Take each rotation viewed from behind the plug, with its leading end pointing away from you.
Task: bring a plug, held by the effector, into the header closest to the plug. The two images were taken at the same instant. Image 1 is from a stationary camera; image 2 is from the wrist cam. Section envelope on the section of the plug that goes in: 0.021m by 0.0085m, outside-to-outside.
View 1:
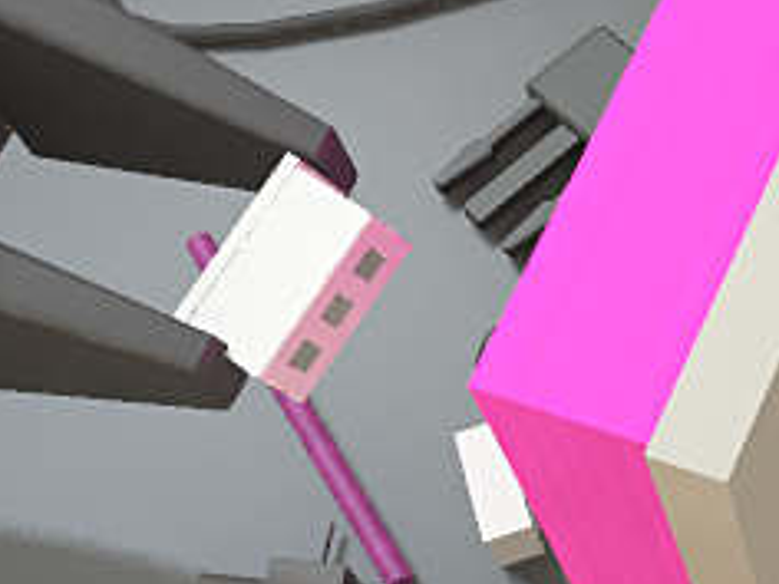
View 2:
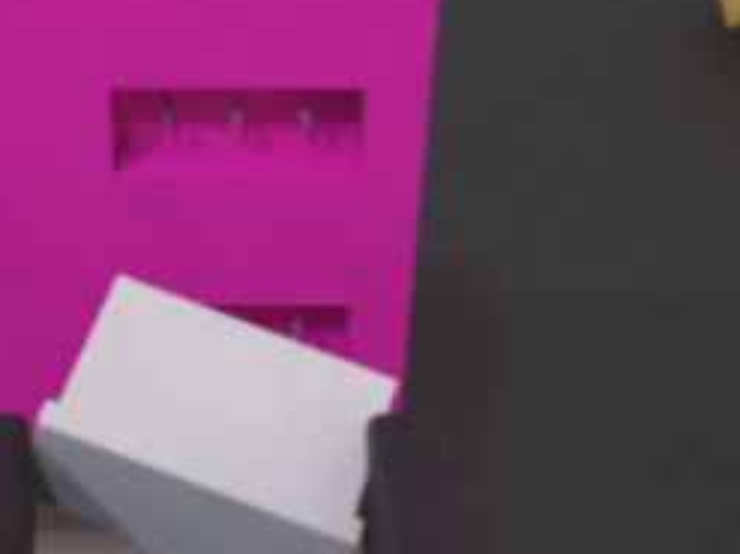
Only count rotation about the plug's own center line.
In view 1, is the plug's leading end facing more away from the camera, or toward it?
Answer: toward
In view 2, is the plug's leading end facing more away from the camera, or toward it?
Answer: away
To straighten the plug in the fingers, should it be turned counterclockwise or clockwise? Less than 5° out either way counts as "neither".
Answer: counterclockwise
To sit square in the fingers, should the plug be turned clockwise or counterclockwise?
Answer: counterclockwise
